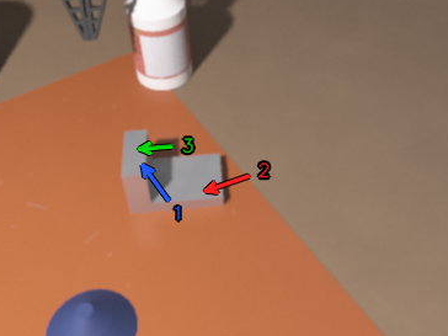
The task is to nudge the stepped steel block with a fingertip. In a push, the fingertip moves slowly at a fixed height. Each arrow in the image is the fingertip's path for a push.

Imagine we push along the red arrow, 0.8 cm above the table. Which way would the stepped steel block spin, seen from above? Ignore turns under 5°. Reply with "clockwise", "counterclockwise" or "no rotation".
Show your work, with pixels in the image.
The push goes from [248, 176] to [206, 190].
In the image, it goes mostly left.
The center of mass is at [159, 176]. Projected to the push's height, it's at [161, 182].
The push's line passes below the center of mass.
Pushing left, below the center of mass, turns it clockwise.
Answer: clockwise
